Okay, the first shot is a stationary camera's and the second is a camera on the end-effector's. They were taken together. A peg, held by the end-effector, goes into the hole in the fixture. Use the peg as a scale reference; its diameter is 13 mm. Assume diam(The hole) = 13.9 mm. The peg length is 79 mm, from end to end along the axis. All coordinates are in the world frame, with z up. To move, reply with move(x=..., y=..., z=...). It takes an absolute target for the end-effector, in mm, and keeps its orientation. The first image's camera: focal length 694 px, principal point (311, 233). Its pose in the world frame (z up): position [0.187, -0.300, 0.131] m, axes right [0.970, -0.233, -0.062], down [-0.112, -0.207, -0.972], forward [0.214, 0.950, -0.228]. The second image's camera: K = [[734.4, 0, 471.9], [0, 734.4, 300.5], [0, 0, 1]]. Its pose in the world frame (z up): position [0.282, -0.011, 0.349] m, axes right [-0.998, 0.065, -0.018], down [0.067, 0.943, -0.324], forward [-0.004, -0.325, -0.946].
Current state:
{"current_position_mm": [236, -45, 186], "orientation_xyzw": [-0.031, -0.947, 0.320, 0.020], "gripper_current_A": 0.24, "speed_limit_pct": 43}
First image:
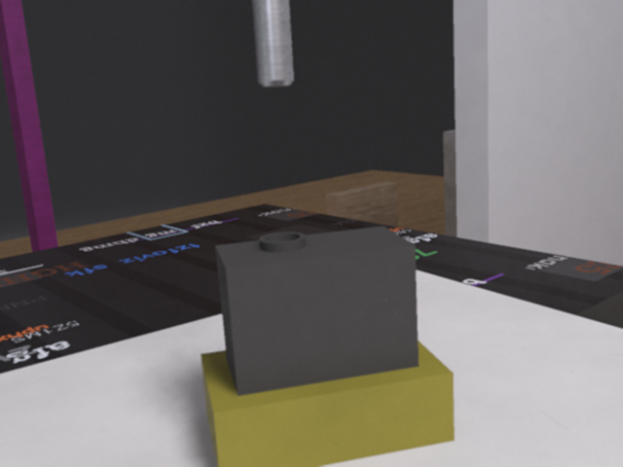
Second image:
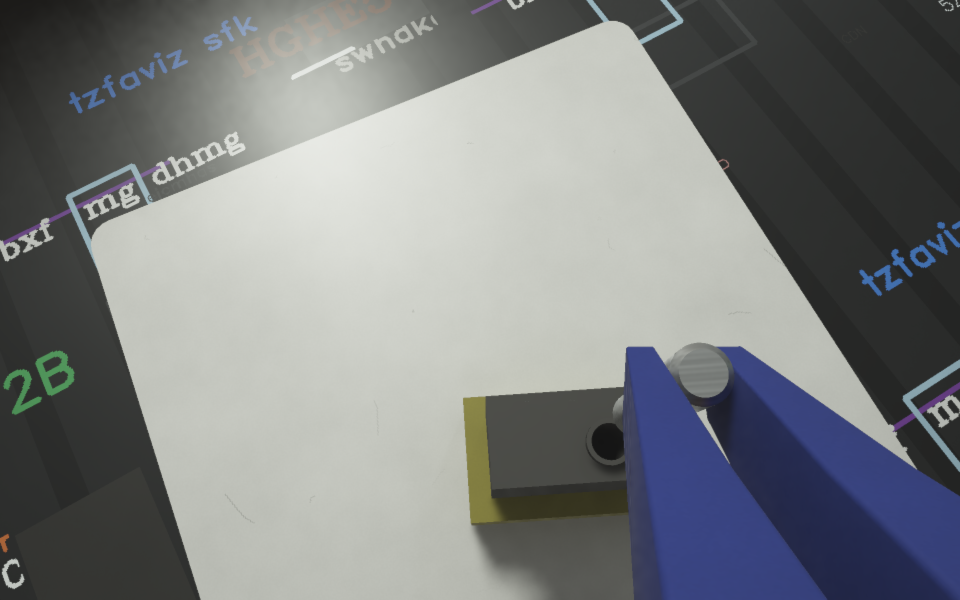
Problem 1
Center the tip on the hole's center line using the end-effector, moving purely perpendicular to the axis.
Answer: move(x=234, y=-45, z=186)
